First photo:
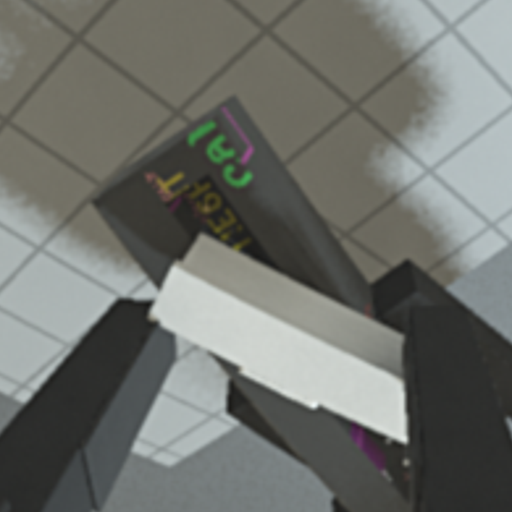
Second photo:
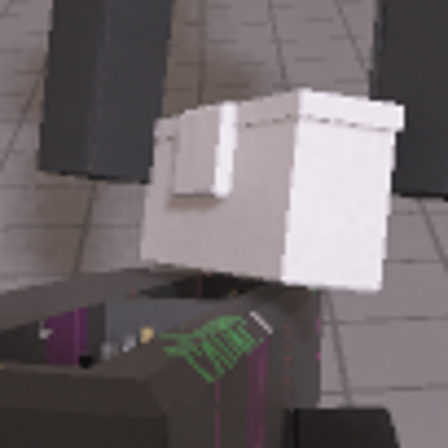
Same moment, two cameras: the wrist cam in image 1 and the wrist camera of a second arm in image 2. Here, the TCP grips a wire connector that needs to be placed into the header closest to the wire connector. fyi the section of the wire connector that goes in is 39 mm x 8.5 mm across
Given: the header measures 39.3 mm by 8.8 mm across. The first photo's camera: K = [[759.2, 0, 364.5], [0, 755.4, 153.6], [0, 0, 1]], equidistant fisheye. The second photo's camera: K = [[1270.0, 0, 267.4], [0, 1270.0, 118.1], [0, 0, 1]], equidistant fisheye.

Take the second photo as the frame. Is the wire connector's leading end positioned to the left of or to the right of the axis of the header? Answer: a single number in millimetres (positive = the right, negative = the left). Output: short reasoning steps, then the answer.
Leading end at (242, 276), header at (212, 285)
Gap along the axis ≈ 1.4 mm
Pushed straight in, it lands at (241, 290)
Its miss has a component of 29.3 px to the right
Scale that way ≈ 10.57 px/mm
Offset = 29.3 / 10.57 = 2.8 mm
Final answer: 2.8

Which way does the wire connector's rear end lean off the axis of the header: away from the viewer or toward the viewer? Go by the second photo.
away

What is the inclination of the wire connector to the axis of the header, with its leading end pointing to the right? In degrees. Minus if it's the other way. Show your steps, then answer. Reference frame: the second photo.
Leading end at (242, 276)
10 mm back along its center line: (253, 168)
If it were straight, that would be at (245, 167)
The difference has a component of 7.8 px to the right
At about 10.84 px/mm, that's 7.8 / 10.84 = 0.7 mm
Its rear end leans asin(0.7 / 10) = 4° that way, so its leading end points to the left
Final answer: -4

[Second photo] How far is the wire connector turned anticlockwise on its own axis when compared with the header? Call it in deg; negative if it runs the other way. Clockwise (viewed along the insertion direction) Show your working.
Across its leading end, its midline runs from (198, 271) to (284, 280)
Matched to the header, that would run from (197, 271) to (288, 280)
So it's rolled about 28° anticlockwise
Final answer: 28

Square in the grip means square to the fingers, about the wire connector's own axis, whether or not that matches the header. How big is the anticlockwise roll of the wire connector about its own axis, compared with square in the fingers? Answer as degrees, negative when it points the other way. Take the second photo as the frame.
-28

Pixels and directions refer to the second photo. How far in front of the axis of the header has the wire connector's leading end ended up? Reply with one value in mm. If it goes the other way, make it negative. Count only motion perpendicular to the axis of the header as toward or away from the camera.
6.8

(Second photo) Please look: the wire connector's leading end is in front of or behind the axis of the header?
in front
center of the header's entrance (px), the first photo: (262, 289)
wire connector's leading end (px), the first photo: (304, 313)
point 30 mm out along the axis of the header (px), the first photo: (221, 405)
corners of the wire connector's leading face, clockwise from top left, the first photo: (201, 232), (428, 346), (401, 387), (179, 277)
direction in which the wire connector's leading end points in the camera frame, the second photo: [-0.10, 0.99, -0.11]
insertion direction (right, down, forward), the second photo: [-0.03, 1.00, -0.07]
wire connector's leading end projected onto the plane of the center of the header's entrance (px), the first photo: (305, 309)

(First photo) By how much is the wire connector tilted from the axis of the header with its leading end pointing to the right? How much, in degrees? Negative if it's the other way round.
0
